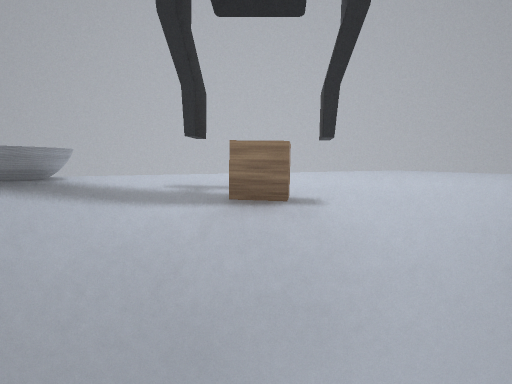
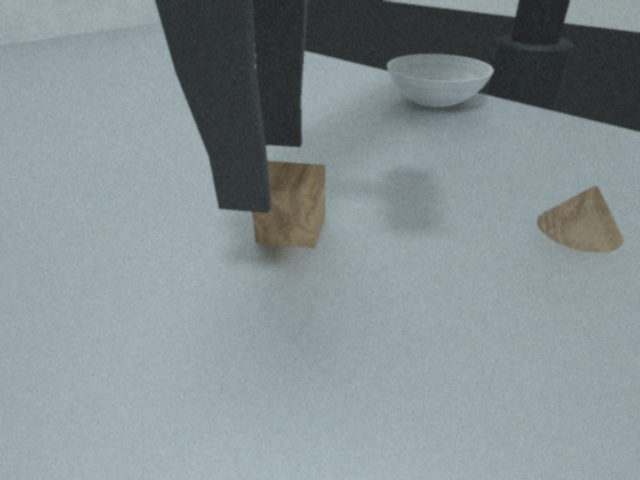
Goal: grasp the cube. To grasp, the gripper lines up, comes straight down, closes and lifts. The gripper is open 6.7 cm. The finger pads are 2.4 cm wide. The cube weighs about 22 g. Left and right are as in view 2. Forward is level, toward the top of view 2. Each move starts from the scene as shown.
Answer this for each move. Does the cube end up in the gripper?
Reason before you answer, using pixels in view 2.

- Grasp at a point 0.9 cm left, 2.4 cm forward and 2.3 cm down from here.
Open fingertips: (240, 218) and (271, 164)
Their height above the table: 1.1 cm
Way in: a finger hits the cube at (256, 190).
Answer: No.

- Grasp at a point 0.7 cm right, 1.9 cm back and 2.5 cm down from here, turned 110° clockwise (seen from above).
Open fingertips: (227, 214) and (335, 249)
Their height above the table: 1.0 cm
Way in: clear.
The fingers overlap it by 2.3 cm from their tips.
Width at the pads: 3.5 cm
Once gripped, the pads press on it about 10° from head-on.
Weight: about 22 g
Center of mass: (290, 203), 1.3 cm horizontally from the middle of where it's gripped
The pads can hold that.
Answer: Yes.
